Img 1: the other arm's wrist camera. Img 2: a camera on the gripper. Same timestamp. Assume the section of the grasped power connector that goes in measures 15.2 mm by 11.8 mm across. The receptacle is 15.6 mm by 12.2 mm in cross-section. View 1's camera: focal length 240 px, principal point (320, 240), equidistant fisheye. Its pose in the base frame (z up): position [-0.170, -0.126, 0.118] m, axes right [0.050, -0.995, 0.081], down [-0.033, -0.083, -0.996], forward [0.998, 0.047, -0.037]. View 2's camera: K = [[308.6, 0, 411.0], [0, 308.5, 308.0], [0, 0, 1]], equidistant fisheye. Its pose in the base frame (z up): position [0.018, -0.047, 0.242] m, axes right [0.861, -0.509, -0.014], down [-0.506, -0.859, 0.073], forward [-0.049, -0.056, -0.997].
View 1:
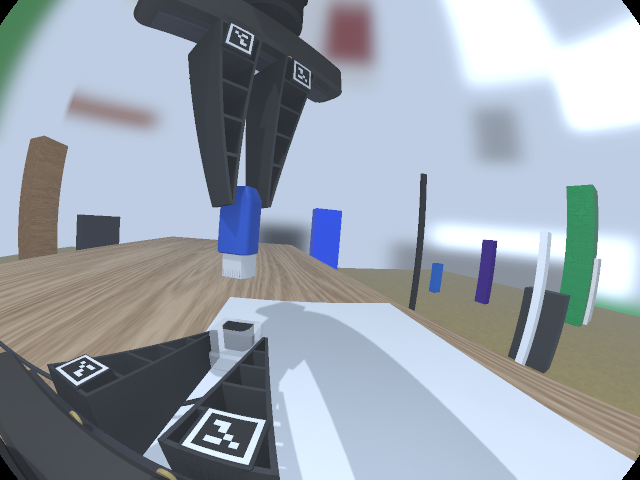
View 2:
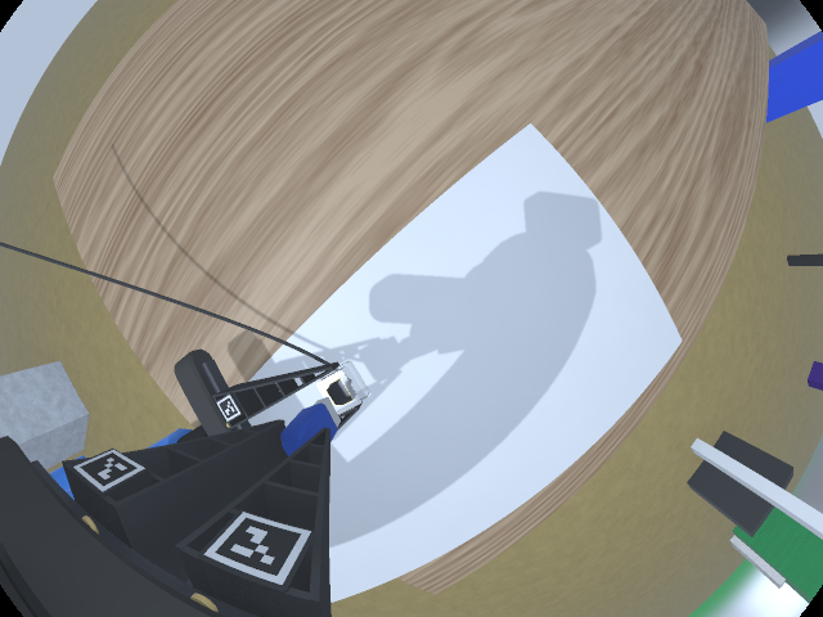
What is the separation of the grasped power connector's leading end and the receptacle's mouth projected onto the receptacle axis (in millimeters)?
28.1
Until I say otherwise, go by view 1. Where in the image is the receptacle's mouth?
(236, 326)
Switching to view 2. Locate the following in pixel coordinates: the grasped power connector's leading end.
(325, 411)
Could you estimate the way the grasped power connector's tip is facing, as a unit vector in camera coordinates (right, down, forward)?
[0.02, -0.08, 1.00]
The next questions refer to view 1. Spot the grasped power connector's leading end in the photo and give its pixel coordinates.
(237, 275)
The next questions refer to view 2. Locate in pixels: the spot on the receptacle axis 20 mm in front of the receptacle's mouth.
(329, 403)
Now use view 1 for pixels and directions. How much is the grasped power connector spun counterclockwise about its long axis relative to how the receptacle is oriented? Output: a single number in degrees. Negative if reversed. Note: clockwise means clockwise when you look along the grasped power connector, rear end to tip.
-7
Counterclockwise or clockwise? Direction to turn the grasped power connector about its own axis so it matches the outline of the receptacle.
Counterclockwise
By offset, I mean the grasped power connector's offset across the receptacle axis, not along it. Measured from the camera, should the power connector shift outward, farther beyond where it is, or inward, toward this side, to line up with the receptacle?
Outward
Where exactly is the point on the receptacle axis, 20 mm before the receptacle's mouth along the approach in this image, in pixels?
(235, 290)
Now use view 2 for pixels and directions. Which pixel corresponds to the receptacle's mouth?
(338, 393)
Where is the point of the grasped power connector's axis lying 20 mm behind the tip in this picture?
(314, 427)
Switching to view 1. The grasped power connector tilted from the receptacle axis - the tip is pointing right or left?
Left
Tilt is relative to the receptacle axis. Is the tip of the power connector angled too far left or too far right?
Too far left
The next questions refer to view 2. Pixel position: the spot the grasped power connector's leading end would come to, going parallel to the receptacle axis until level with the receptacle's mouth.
(338, 396)
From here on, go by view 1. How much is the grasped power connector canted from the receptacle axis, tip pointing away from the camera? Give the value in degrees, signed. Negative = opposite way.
2
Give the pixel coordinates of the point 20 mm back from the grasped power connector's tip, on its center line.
(238, 236)
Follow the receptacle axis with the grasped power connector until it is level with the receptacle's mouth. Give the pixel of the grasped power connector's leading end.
(238, 327)
